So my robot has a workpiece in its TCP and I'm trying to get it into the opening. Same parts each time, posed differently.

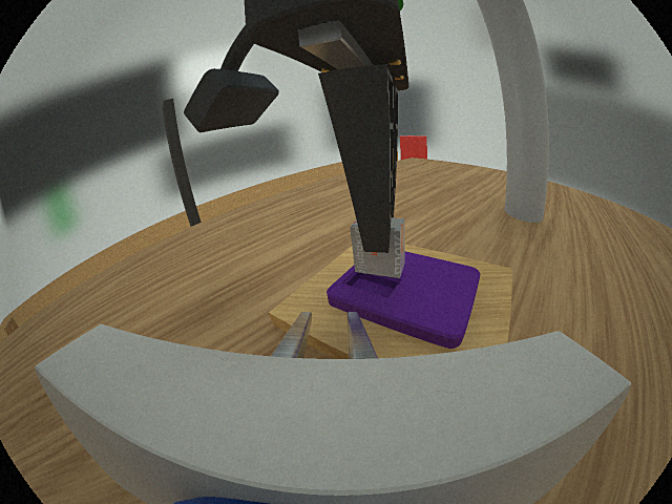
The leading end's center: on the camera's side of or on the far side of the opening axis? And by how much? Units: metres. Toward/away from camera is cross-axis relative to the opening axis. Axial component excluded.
camera's side, 0.0008 m

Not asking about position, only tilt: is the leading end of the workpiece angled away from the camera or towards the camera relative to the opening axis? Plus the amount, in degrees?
away, 2 degrees

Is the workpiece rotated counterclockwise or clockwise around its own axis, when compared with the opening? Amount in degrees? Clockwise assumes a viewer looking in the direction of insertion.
counterclockwise, 11 degrees

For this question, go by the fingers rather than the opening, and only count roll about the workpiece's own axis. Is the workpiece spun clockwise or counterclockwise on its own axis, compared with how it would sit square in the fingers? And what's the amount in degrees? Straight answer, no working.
clockwise, 8 degrees

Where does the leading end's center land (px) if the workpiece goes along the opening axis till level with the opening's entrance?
[380, 281]

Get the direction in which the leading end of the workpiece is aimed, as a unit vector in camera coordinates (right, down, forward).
[0.13, 0.84, 0.52]

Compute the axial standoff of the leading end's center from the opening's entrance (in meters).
0.0095 m

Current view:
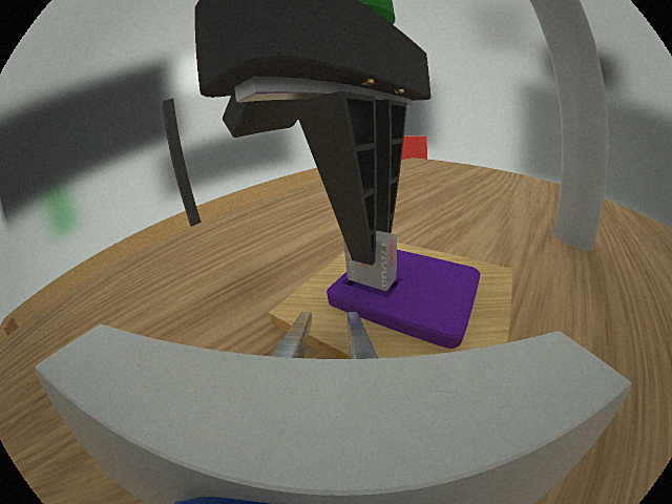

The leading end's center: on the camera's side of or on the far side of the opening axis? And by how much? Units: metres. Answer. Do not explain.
0.0000 m

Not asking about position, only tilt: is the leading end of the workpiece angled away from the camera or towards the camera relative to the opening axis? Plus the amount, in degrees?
0 degrees

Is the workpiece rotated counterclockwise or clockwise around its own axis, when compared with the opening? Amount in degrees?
0 degrees

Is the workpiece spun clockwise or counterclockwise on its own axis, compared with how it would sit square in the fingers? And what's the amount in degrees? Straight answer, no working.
0 degrees

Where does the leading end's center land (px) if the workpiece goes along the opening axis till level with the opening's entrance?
[371, 281]

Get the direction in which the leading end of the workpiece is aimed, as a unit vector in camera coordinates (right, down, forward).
[0.10, 0.86, 0.50]

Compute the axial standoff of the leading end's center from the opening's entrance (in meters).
0.0008 m

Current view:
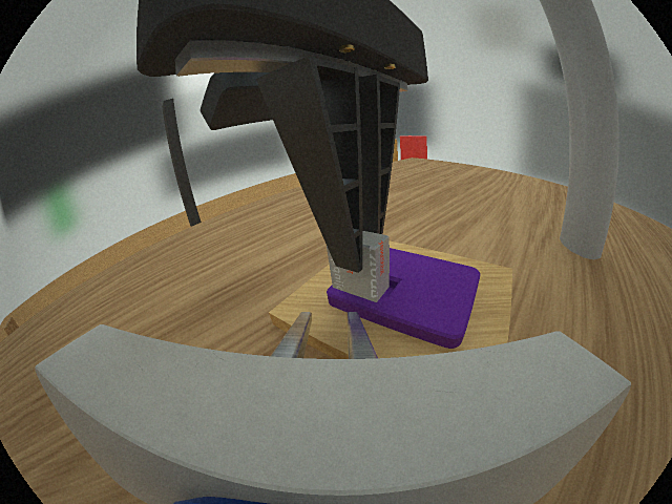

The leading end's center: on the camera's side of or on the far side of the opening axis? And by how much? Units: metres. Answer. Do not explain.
camera's side, 0.0198 m

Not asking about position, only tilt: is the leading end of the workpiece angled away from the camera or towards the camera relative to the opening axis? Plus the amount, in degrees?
0 degrees

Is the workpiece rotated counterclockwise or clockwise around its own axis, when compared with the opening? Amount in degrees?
0 degrees

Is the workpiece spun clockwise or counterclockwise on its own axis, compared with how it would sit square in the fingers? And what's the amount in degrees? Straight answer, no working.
0 degrees

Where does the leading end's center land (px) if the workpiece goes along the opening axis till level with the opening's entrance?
[361, 301]

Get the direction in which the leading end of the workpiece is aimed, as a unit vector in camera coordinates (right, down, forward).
[0.10, 0.86, 0.50]

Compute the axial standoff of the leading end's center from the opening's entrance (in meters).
0.0098 m

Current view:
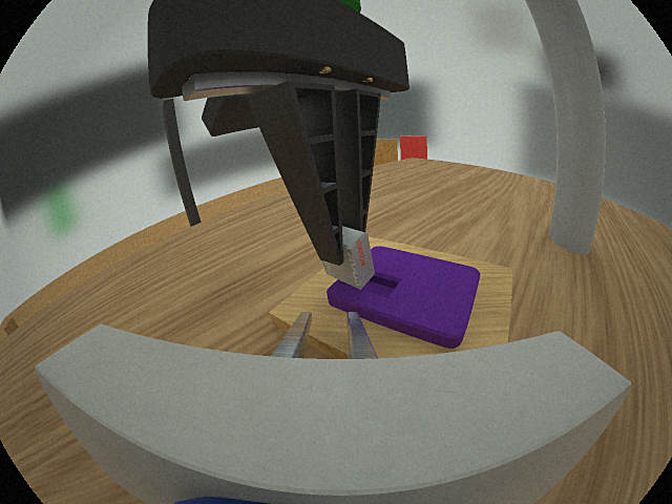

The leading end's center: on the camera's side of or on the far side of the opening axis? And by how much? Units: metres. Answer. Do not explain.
camera's side, 0.0011 m

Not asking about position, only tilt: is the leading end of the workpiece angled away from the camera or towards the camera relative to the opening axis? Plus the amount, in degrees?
away, 10 degrees

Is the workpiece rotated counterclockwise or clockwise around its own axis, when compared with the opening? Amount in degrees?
clockwise, 7 degrees

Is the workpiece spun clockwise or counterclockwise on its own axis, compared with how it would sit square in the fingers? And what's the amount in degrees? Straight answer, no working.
clockwise, 7 degrees

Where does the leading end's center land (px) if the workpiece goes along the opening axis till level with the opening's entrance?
[351, 283]

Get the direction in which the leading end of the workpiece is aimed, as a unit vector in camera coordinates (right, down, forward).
[0.22, 0.75, 0.63]

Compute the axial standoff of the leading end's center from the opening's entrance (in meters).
0.0068 m

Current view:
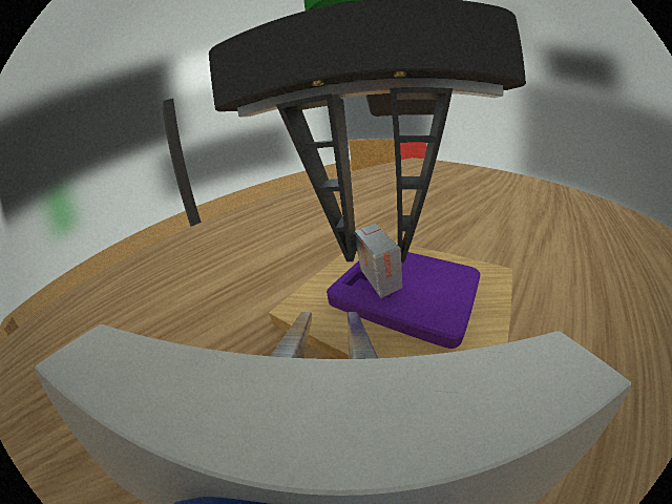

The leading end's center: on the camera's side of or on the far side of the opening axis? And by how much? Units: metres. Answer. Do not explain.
camera's side, 0.0036 m

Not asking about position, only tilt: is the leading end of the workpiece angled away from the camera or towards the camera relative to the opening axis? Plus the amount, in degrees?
away, 10 degrees

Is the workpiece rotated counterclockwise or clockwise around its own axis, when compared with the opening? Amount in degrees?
clockwise, 36 degrees

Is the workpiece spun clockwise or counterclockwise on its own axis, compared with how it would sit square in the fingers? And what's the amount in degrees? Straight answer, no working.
counterclockwise, 32 degrees

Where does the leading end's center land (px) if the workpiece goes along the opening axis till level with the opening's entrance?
[381, 284]

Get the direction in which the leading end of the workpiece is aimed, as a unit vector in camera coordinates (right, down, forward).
[0.20, 0.75, 0.63]

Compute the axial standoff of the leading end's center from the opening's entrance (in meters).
0.0037 m

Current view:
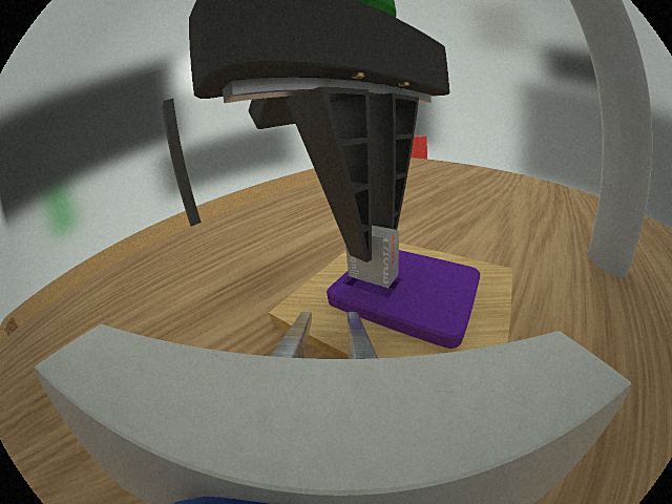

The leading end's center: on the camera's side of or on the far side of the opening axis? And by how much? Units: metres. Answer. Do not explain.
camera's side, 0.0006 m

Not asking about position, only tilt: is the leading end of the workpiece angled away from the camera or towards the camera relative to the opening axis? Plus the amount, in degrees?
0 degrees

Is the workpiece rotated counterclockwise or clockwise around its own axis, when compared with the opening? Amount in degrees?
0 degrees

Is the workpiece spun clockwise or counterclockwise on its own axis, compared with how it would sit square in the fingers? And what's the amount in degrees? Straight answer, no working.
counterclockwise, 12 degrees

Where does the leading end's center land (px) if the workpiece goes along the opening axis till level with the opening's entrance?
[373, 281]

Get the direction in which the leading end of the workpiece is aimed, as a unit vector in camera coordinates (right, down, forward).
[0.10, 0.86, 0.50]

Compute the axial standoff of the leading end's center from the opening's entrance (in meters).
0.0037 m

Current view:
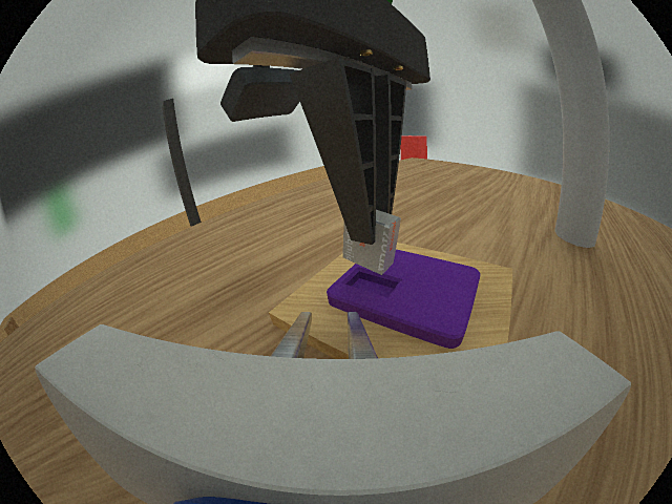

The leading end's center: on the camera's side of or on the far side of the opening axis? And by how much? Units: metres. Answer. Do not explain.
far side, 0.0013 m

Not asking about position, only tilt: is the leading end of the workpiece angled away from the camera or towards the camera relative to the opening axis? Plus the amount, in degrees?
away, 5 degrees

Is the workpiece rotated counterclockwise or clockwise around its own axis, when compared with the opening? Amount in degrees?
clockwise, 2 degrees

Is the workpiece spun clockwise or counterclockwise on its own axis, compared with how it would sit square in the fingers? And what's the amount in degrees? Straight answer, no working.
clockwise, 2 degrees

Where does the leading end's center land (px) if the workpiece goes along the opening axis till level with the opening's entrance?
[368, 280]

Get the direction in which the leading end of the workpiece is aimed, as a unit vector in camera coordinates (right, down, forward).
[-0.03, 0.81, 0.58]

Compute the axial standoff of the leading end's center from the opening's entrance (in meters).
0.0142 m

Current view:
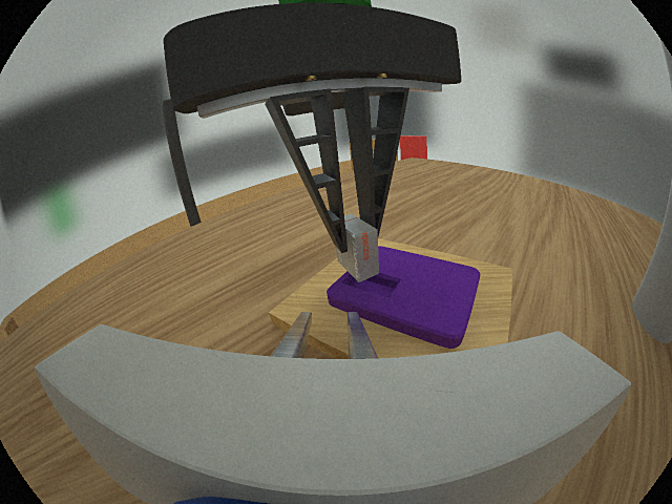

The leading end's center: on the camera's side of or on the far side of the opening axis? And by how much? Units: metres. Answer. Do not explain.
far side, 0.0057 m

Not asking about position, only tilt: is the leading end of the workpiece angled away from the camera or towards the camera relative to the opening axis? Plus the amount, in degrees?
away, 3 degrees

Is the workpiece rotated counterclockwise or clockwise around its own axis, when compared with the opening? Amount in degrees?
clockwise, 28 degrees

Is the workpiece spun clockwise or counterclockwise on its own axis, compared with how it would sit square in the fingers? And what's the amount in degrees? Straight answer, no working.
counterclockwise, 5 degrees

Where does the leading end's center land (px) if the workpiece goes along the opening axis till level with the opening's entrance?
[358, 276]

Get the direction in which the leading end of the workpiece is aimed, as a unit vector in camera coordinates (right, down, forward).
[0.12, 0.83, 0.55]

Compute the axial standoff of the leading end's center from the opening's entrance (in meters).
0.0069 m
